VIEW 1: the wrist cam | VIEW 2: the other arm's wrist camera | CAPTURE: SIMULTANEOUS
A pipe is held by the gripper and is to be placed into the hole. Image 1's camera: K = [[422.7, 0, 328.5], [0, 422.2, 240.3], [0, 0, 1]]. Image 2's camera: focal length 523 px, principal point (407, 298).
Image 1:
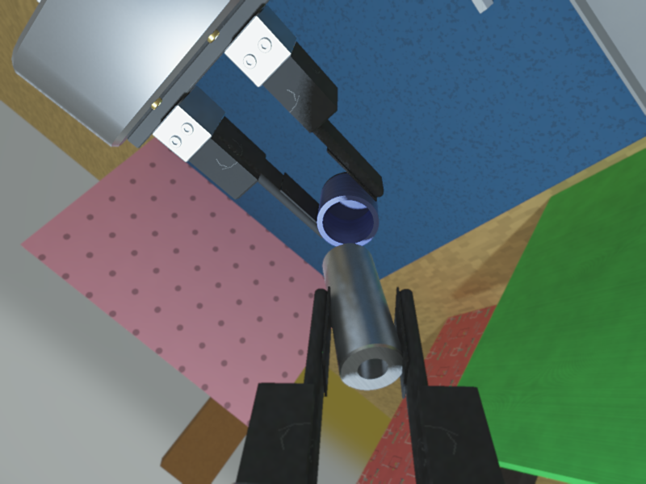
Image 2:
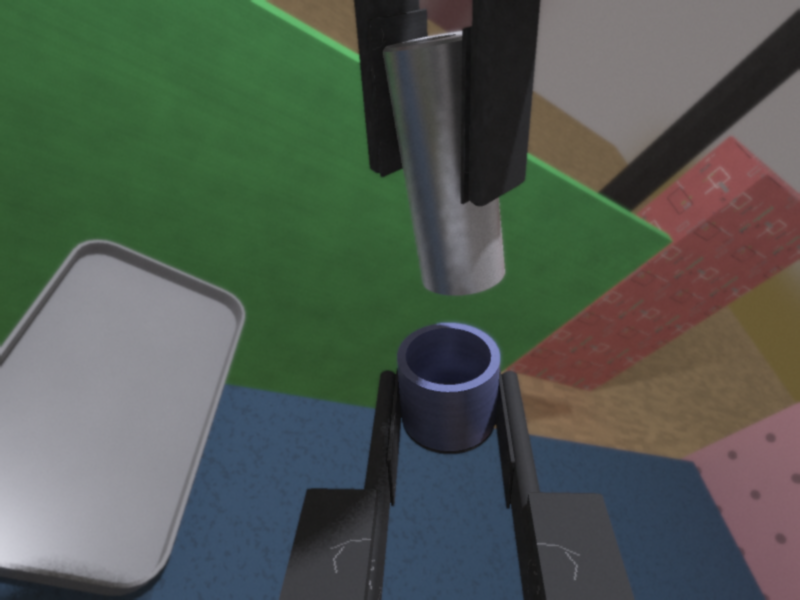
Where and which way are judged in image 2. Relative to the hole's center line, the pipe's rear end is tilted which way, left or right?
left
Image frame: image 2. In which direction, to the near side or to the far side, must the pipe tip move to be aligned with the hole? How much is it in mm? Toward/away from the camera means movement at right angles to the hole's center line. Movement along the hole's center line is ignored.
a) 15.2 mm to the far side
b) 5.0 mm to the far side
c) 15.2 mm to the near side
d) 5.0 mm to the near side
d
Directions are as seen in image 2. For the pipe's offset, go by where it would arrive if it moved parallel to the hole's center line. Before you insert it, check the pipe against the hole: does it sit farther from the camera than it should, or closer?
Farther
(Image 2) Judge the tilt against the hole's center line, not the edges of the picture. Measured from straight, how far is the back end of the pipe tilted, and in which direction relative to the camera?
5.5°, away from the camera
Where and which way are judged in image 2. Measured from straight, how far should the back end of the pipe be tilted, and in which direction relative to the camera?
5.5°, toward the camera
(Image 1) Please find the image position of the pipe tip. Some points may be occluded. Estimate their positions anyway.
(347, 264)
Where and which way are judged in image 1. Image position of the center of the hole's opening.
(347, 223)
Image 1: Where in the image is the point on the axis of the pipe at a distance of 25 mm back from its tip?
(357, 305)
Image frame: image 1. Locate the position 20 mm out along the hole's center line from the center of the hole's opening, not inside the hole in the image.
(347, 248)
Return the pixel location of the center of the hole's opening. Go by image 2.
(448, 354)
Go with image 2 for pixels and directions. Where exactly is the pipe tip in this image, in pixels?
(462, 274)
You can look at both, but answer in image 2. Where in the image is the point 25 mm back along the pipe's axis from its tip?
(450, 178)
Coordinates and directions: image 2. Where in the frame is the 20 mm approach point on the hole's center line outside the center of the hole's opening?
(447, 293)
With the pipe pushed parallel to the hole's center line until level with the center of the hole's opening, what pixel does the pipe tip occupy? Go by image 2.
(461, 342)
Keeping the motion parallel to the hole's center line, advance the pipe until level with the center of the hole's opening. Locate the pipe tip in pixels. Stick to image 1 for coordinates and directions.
(348, 234)
